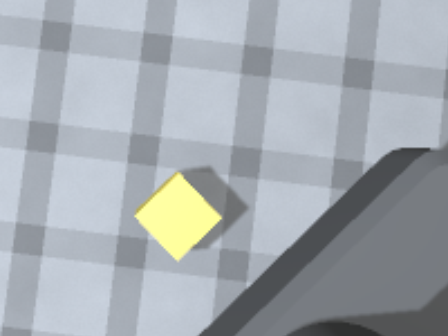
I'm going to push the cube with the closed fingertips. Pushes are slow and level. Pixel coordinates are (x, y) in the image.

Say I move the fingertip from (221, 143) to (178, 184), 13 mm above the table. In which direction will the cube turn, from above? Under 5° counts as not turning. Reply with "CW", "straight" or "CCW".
CCW
